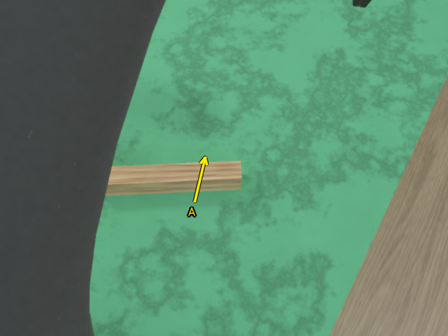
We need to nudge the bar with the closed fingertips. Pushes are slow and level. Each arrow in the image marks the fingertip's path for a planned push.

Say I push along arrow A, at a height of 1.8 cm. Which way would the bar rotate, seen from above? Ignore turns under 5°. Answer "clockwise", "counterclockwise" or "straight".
counterclockwise

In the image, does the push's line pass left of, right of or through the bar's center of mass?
Right of it

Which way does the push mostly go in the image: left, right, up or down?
up
